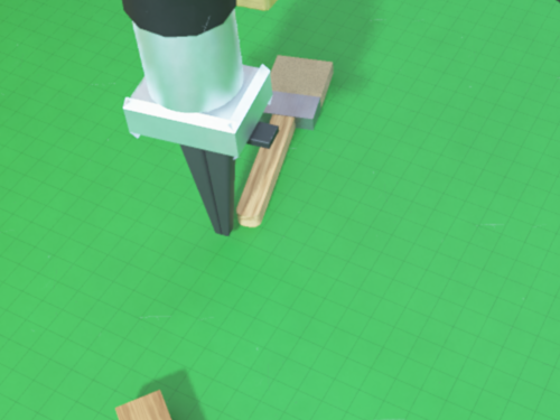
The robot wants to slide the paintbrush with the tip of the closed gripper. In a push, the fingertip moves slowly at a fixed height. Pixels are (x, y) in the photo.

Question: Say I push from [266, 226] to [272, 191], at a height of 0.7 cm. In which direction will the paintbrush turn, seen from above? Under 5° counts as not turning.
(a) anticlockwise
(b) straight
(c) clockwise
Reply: b
